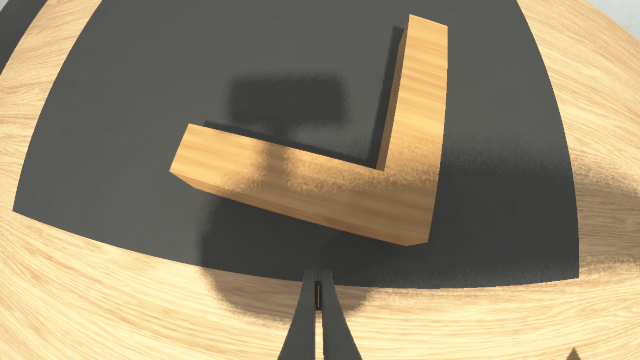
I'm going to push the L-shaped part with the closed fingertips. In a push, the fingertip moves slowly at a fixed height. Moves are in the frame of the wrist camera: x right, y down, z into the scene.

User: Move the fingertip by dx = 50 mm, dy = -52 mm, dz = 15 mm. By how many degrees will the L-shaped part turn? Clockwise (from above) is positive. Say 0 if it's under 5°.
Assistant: -20

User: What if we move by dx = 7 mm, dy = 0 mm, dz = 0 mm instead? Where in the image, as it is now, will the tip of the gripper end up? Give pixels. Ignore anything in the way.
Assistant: (331, 282)

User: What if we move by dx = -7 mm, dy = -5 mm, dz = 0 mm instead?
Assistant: (304, 273)

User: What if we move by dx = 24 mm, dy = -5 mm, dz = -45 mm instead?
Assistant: (383, 311)
